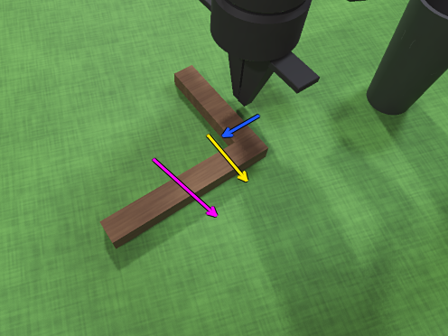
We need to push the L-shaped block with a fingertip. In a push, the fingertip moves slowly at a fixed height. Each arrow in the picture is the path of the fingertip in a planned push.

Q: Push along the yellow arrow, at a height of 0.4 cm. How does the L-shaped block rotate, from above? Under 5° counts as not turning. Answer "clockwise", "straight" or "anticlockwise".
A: clockwise
